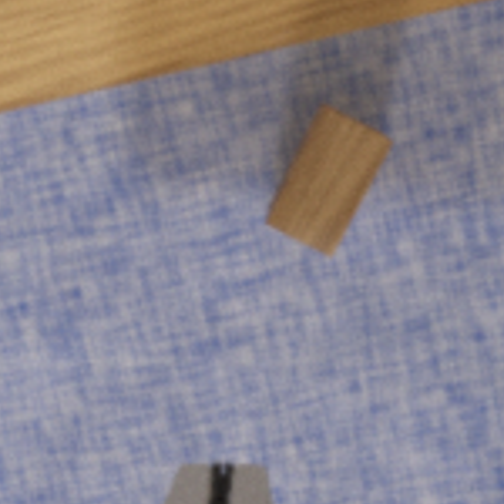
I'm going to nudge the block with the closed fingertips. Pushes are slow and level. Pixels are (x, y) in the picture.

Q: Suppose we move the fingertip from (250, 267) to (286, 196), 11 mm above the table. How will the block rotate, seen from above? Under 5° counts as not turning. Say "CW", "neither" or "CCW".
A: CW
